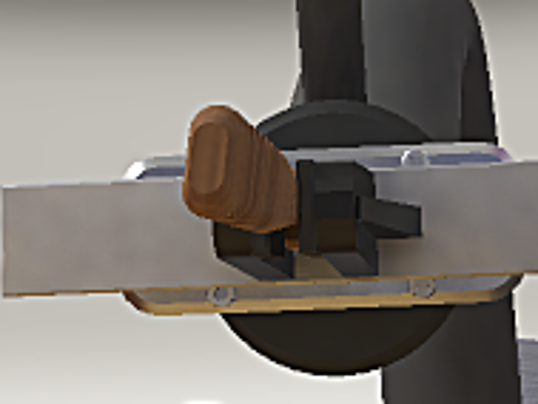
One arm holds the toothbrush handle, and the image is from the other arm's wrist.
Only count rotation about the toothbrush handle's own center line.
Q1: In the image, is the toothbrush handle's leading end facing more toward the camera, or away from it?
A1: Toward
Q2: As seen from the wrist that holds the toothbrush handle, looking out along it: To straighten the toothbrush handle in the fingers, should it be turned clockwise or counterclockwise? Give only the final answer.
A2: Clockwise
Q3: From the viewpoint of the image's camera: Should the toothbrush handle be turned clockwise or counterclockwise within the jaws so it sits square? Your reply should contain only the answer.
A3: Counterclockwise
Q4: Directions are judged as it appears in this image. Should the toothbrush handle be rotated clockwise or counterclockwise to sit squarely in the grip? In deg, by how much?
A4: Counterclockwise, 9°
